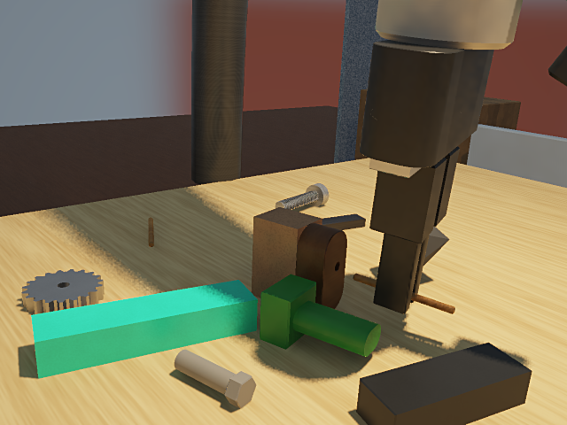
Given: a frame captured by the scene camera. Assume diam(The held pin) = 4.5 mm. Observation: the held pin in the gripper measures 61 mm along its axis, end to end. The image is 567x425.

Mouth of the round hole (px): [337, 266]
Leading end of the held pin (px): [354, 276]
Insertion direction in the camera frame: [-0.81, -0.22, 0.55]
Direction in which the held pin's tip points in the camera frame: [-0.85, -0.26, 0.45]
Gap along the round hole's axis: 11.1 mm
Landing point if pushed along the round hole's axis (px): [338, 271]

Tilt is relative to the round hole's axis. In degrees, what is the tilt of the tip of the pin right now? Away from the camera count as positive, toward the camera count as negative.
-6.4°

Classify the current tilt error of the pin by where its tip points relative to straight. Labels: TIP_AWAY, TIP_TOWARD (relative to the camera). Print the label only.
TIP_TOWARD

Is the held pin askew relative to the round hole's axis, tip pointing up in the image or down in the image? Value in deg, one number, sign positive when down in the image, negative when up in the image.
-1.2

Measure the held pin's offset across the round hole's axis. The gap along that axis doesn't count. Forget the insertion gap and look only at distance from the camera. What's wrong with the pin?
Too far from the camera.

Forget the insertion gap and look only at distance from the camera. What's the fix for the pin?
Move it toward the camera.

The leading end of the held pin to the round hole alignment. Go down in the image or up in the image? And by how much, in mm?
2.6 mm up

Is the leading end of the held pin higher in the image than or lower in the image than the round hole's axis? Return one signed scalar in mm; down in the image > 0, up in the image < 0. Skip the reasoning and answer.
2.6
